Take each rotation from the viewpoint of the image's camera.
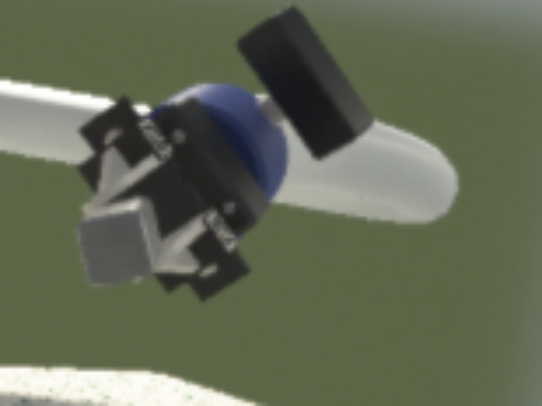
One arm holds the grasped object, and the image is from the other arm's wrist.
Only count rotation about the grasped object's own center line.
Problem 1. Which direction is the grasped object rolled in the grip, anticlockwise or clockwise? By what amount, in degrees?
23° clockwise

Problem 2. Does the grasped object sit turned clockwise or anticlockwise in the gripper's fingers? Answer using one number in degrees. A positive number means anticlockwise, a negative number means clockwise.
-23
